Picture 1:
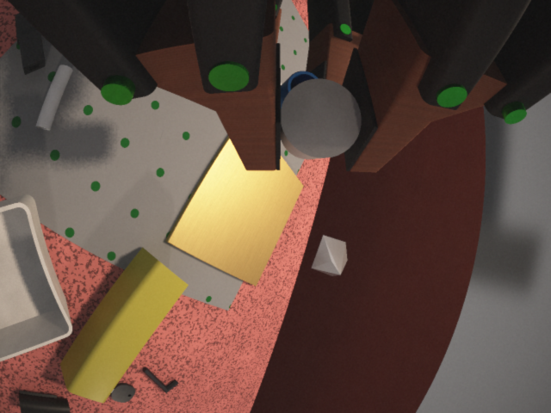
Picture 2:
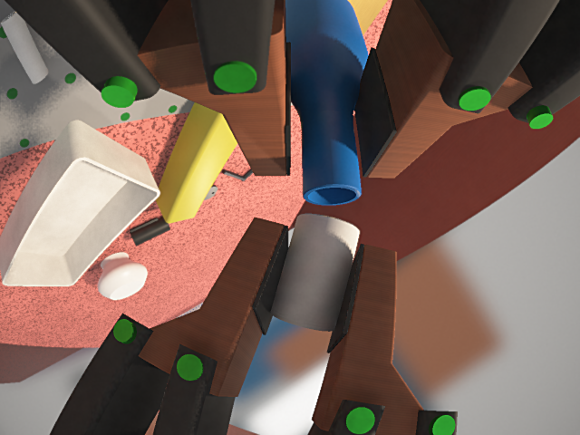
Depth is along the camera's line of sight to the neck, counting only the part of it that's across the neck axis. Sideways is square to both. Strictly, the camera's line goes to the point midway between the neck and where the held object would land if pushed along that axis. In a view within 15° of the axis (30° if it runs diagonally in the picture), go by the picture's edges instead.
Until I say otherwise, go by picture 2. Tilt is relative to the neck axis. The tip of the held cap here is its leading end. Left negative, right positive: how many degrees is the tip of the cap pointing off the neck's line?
15.7°
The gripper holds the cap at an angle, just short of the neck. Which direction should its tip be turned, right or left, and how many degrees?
Left, 15.7 degrees
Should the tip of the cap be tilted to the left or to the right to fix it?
The tip should be tilted to the left.
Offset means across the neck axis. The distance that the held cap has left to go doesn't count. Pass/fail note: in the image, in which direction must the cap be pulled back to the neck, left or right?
Right
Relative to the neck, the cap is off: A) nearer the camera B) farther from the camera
B
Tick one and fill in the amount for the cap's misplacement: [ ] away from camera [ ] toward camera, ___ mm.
Away from camera, 14 mm
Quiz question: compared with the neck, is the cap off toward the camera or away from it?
Away from it
